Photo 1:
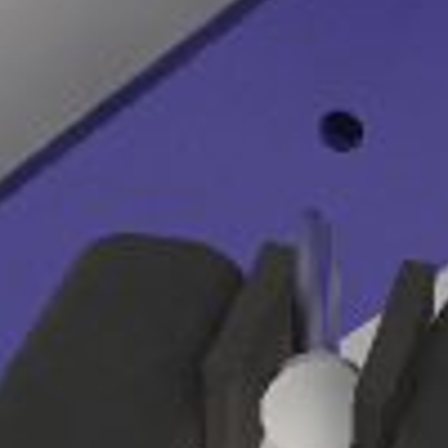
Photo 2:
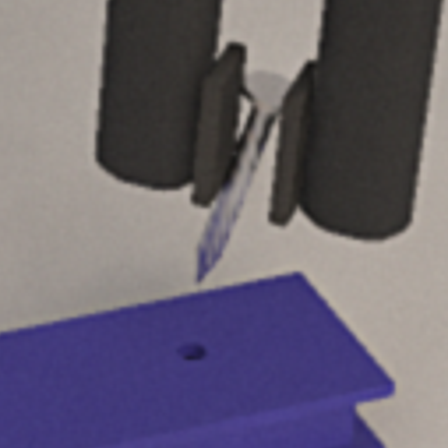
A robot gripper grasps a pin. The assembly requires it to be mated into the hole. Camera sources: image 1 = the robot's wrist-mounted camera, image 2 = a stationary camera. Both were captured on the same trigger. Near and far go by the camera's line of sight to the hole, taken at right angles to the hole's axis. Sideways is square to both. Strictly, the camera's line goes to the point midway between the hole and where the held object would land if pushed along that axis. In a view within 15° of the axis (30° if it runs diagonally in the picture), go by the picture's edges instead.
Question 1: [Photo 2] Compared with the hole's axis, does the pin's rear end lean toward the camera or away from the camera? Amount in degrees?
toward, 1°
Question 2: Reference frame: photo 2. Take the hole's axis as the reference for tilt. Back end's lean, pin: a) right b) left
a
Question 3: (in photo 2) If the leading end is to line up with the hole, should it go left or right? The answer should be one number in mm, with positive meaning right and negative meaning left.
0
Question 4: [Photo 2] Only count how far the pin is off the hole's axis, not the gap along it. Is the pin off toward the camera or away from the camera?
toward the camera
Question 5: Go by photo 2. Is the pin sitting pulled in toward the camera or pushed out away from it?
Pulled in toward the camera, 1 mm.
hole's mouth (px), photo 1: (341, 131)
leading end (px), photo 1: (311, 210)
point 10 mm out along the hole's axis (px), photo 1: (311, 195)
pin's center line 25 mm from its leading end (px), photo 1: (318, 397)
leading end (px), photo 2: (196, 282)
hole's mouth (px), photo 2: (191, 351)
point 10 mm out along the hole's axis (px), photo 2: (199, 278)
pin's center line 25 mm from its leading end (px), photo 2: (269, 100)
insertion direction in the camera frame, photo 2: [-0.04, 0.80, 0.60]
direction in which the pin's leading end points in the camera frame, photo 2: [-0.26, 0.75, 0.60]
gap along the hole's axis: 10 mm
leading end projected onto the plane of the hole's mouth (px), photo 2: (189, 357)
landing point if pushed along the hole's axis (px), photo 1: (341, 145)
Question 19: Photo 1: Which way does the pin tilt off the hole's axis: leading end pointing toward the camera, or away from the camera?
away
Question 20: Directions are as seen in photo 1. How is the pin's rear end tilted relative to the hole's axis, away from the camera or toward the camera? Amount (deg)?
toward, 7°
